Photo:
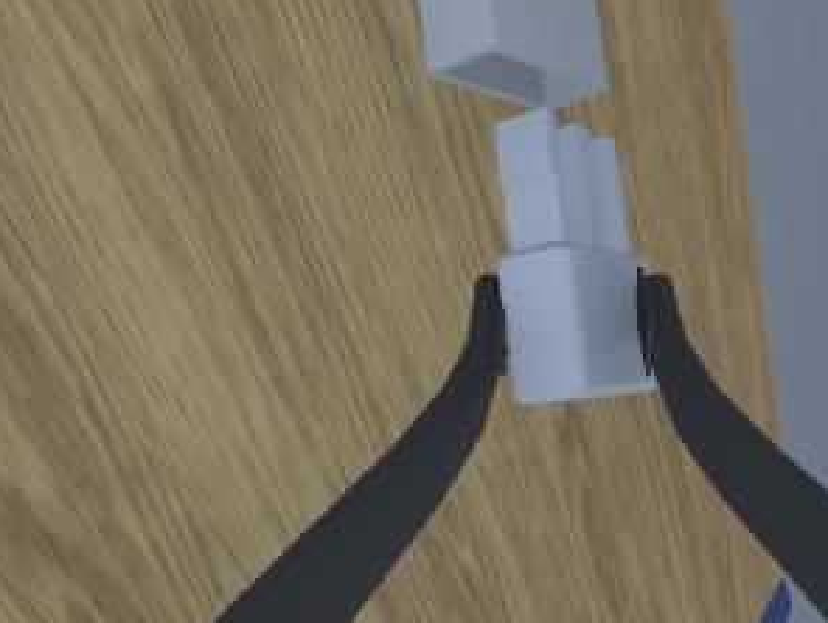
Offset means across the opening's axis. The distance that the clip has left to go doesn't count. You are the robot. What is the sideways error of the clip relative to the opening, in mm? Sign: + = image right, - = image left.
+3.6 mm
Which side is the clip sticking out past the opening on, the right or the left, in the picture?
right
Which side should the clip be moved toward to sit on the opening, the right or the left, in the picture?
left
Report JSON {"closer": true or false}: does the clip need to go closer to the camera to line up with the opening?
{"closer": true}
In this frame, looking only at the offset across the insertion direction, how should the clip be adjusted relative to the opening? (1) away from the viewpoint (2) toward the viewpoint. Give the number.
2
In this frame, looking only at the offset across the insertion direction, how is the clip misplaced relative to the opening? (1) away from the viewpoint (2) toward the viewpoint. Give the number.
1
